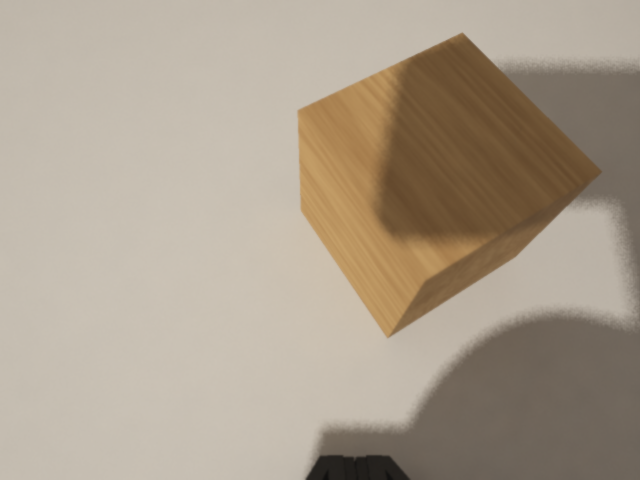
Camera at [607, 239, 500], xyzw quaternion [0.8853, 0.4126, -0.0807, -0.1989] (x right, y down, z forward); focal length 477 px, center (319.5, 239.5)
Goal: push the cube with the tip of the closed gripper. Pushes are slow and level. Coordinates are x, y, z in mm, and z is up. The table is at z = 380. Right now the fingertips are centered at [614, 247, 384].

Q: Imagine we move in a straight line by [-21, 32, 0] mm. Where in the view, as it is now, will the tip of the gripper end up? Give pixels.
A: [394, 302]

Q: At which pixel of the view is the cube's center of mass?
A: [422, 194]

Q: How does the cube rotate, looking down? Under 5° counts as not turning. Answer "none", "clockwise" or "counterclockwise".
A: none

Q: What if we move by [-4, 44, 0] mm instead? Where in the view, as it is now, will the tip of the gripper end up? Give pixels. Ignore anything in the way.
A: [475, 322]
